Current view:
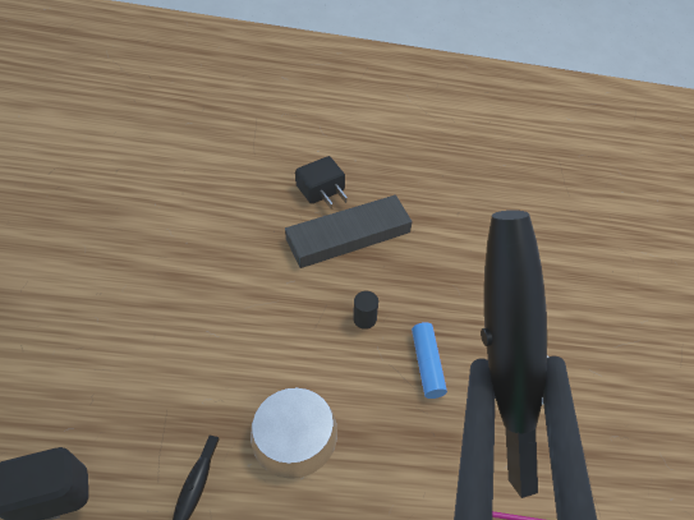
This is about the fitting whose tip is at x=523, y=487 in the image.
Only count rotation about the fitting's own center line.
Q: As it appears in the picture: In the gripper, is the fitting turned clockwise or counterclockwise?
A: counterclockwise
